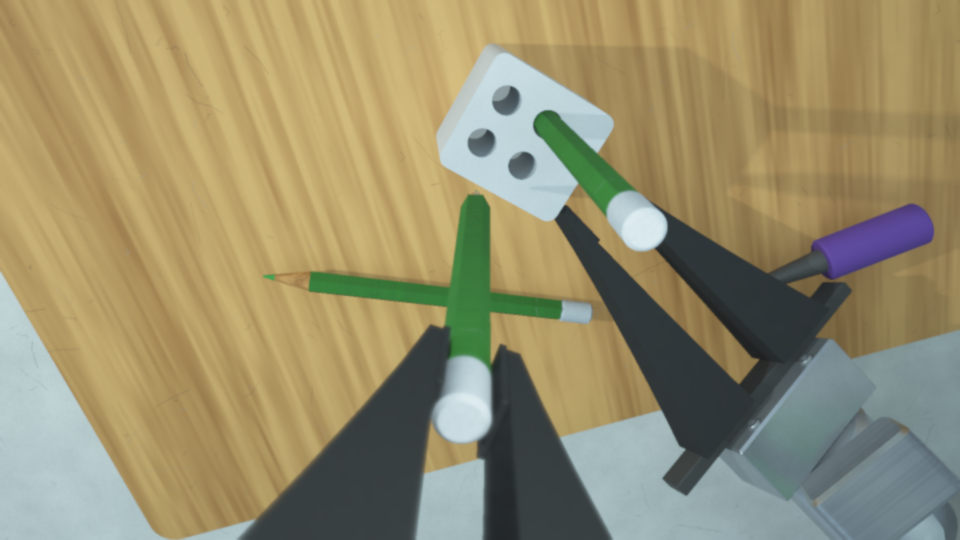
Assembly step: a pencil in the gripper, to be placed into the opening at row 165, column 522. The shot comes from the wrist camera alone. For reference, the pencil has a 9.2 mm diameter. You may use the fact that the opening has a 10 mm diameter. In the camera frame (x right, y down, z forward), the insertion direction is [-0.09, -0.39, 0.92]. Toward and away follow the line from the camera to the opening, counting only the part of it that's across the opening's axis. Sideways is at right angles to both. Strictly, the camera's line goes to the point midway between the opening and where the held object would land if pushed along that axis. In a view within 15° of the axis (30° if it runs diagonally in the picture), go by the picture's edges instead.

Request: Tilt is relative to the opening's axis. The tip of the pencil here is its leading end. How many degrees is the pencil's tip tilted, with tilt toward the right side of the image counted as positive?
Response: 5°

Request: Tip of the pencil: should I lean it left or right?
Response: Left.

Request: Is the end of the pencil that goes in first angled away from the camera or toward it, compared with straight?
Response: away

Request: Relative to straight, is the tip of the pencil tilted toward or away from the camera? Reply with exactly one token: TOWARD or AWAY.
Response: AWAY
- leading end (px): [476, 191]
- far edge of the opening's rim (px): [527, 178]
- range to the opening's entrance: 24.6 cm
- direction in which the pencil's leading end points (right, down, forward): [0.01, -0.36, 0.93]
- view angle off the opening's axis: 17 degrees
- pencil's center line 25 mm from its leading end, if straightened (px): [484, 215]
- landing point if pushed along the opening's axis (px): [474, 183]
